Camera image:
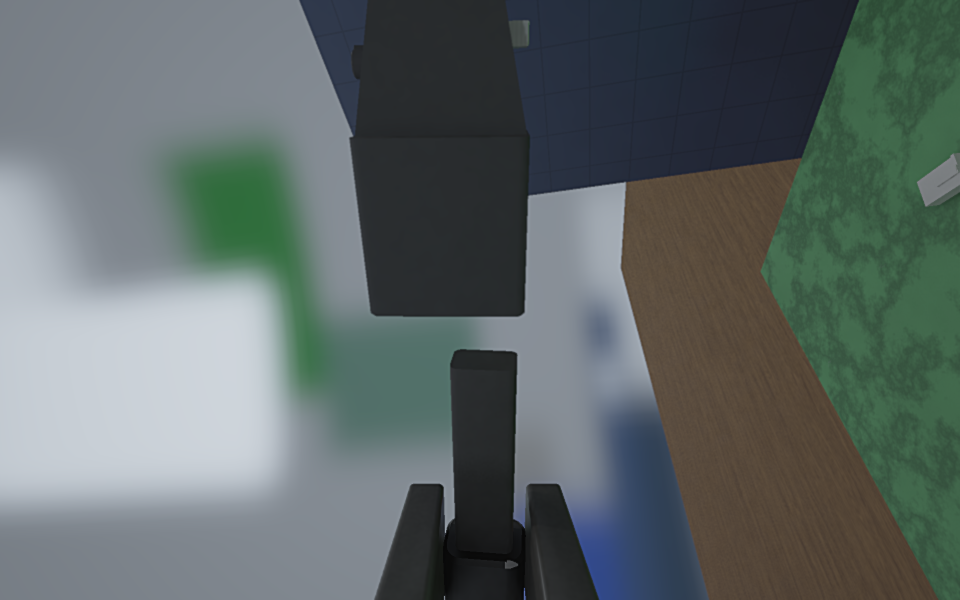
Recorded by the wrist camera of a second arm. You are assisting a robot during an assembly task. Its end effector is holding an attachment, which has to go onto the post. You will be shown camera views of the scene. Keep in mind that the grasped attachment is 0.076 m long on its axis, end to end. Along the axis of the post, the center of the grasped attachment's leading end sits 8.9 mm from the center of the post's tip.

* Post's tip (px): [484, 359]
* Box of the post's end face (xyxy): [448, 348, 517, 371]
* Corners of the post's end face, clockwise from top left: [454, 348], [517, 351], [516, 371], [448, 368]
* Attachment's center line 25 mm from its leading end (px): [442, 51]
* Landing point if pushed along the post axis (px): [454, 359]

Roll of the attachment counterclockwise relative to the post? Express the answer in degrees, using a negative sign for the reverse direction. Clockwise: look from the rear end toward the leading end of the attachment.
3

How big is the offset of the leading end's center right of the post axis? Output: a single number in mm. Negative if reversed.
-4

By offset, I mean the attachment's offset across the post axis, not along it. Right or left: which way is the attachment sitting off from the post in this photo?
left

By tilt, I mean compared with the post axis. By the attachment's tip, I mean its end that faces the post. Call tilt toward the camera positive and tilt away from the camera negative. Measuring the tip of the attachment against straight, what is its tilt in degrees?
-4°

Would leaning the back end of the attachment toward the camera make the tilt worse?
Yes
